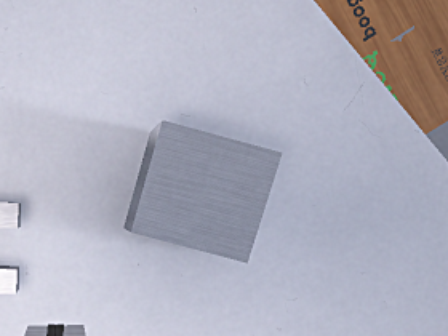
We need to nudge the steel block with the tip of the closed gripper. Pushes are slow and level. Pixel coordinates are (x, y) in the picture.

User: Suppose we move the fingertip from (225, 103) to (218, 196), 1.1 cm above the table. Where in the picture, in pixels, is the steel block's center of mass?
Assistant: (196, 193)

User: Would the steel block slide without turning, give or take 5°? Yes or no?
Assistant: No
